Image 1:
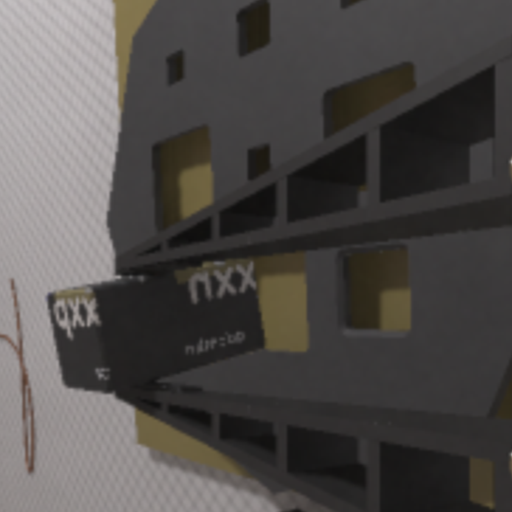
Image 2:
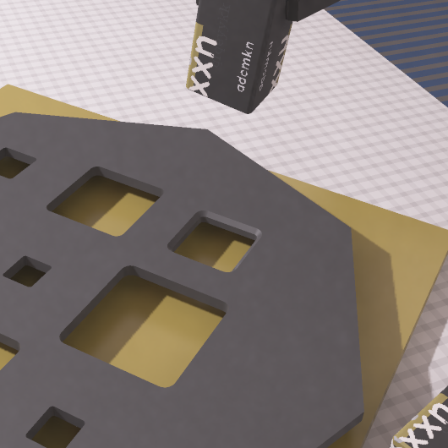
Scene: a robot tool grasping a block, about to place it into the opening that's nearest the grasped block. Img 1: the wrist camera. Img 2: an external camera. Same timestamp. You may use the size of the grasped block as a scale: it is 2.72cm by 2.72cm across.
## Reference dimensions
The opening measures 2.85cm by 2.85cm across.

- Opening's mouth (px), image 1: [371, 291]
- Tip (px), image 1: [230, 303]
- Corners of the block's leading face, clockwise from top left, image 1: [197, 265], [251, 257], [266, 345], [211, 344]
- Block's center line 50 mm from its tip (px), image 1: [86, 338]
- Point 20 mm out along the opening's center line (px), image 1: [332, 294]
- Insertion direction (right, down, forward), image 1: [0.86, -0.08, 0.50]
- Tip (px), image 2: [232, 86]
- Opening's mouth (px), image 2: [215, 239]
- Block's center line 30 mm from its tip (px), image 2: [246, 14]
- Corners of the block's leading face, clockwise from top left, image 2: [186, 88], [217, 61], [275, 85], [248, 114]
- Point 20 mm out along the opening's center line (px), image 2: [217, 202]
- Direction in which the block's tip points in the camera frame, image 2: [-0.18, 0.73, 0.67]
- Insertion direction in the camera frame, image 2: [-0.06, 0.78, 0.63]
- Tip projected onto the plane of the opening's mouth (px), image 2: [223, 231]
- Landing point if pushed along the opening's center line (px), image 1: [387, 291]
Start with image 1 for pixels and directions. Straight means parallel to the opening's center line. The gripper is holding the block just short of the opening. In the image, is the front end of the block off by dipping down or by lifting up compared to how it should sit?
up
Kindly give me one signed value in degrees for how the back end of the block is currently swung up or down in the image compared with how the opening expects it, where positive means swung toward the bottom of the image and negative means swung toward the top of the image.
+8°
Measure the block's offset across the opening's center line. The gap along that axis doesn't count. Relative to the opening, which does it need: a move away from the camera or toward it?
away
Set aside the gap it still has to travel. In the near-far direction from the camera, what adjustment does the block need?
Move it farther from the camera.
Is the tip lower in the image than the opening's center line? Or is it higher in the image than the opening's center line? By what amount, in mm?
Lower, 1 mm
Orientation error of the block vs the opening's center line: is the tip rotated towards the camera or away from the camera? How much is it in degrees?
0°
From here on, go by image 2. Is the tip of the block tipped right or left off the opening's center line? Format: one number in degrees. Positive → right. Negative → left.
-7
